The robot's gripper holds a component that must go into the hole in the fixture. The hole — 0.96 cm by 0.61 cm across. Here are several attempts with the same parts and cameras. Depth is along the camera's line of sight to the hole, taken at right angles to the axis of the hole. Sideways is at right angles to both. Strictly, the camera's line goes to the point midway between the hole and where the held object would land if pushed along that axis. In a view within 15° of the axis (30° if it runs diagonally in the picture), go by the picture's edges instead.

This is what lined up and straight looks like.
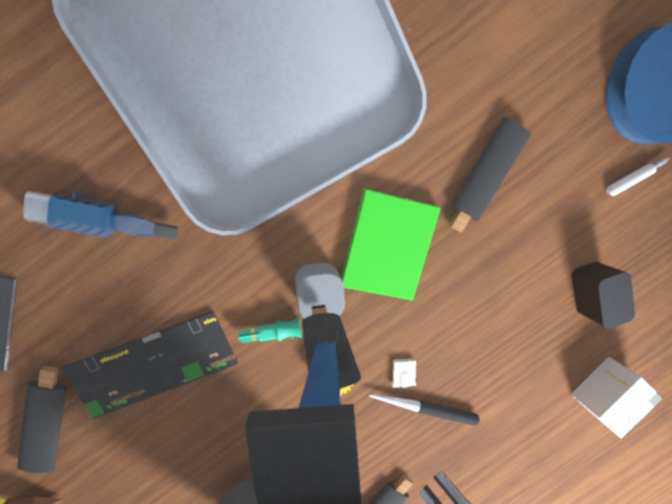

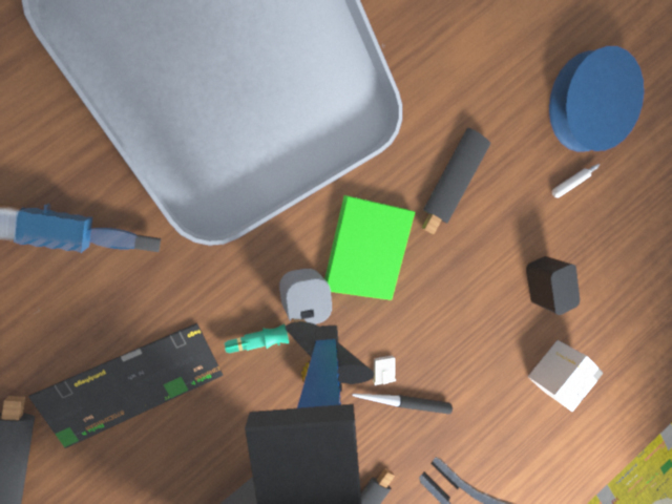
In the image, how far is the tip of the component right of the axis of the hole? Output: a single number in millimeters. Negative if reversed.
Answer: -8.8

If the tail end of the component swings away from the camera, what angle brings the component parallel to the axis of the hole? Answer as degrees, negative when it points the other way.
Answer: 1

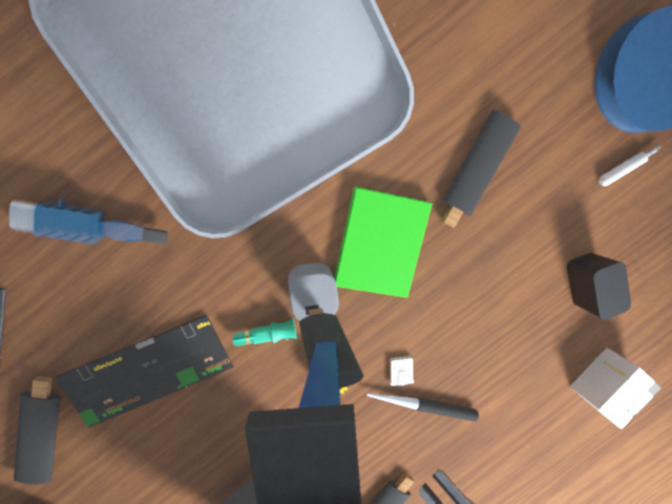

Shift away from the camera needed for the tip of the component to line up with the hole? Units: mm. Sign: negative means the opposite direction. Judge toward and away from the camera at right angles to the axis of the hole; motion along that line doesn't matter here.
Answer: -1.4

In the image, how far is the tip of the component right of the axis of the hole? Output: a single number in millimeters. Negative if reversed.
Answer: 1.7

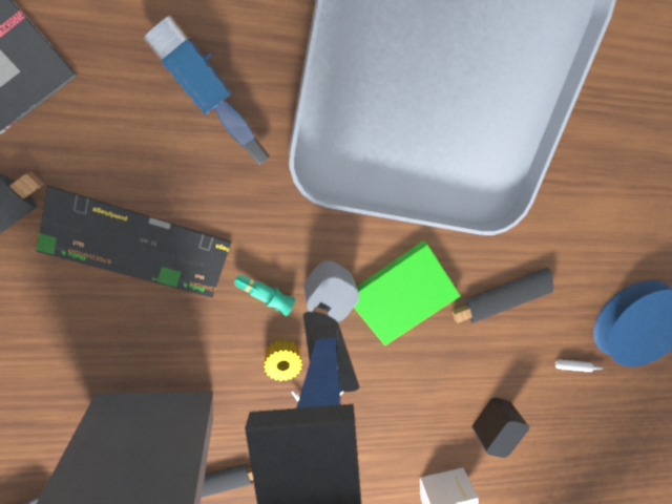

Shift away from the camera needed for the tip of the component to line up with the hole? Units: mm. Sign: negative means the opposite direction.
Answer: 3.5

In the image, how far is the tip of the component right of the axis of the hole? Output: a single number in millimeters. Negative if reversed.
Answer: -3.7

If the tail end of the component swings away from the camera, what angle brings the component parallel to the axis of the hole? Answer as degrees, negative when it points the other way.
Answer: 9

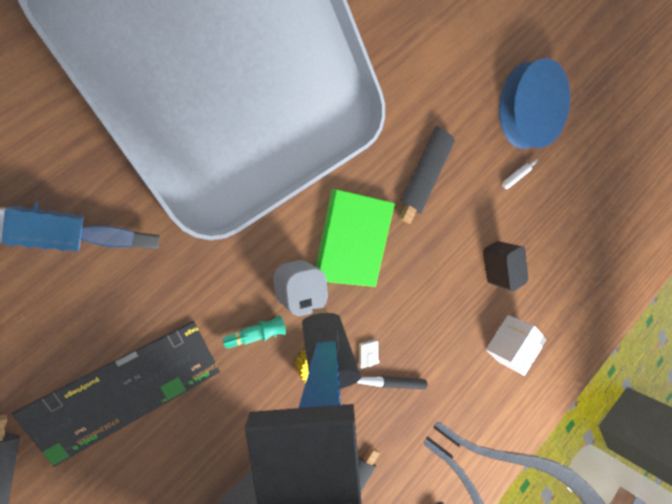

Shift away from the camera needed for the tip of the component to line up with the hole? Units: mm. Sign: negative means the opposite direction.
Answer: 1.7

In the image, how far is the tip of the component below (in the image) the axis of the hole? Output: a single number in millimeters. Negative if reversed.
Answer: -1.1

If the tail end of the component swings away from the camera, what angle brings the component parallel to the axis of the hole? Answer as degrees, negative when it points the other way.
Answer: 15
